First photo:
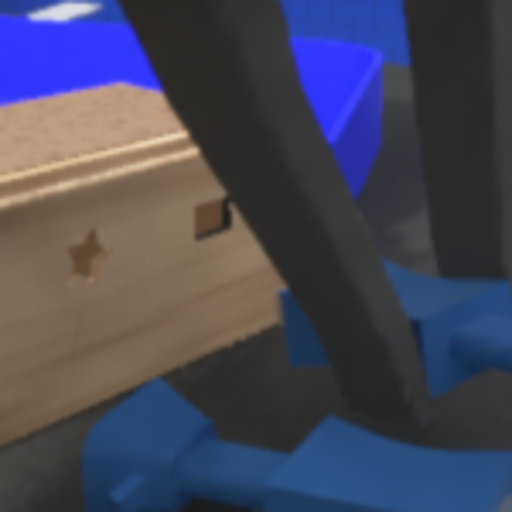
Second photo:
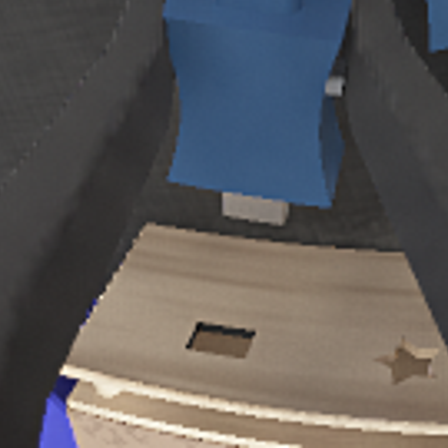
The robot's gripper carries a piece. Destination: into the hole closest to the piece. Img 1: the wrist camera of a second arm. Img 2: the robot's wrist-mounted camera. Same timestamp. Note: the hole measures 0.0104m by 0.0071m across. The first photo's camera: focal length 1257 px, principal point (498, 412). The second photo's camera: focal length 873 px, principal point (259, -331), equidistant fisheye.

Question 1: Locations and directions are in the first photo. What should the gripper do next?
Swing the piece's tail end 5° down in the image and 8° away from the camera, pivoting on its tip. Move the piece 11 mm up in the image and 1 mm away from the camera. Then push it straight in.
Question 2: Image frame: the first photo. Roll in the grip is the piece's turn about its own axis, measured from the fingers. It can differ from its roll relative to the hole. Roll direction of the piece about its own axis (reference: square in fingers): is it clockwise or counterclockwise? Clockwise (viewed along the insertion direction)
clockwise
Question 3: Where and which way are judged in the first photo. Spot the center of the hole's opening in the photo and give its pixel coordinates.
(213, 218)
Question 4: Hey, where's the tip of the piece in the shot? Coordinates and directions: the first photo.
(294, 301)
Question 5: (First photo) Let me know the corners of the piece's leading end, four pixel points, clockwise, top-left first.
(274, 292), (310, 278), (314, 310), (278, 325)
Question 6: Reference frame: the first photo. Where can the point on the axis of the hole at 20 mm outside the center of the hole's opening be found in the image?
(290, 241)
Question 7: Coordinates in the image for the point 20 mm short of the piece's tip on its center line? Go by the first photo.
(372, 317)
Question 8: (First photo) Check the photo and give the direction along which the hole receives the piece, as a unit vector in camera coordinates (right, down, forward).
[-0.85, -0.29, 0.45]
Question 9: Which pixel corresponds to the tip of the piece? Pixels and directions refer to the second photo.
(258, 206)
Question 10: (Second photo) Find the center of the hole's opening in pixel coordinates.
(220, 340)
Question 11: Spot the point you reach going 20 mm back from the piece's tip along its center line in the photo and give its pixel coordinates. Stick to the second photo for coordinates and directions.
(257, 121)
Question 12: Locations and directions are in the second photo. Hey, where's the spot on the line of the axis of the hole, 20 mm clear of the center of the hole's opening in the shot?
(211, 261)
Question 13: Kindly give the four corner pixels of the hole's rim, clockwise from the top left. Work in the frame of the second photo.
(197, 321), (256, 330), (245, 359), (184, 349)
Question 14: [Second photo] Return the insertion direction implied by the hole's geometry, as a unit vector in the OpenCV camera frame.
[0.05, 1.00, 0.07]
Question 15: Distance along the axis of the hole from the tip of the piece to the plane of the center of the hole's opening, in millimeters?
26 mm
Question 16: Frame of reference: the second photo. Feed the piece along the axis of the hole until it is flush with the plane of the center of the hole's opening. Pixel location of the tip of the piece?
(265, 309)
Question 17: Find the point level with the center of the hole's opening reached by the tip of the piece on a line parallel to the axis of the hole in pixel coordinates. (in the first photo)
(195, 269)
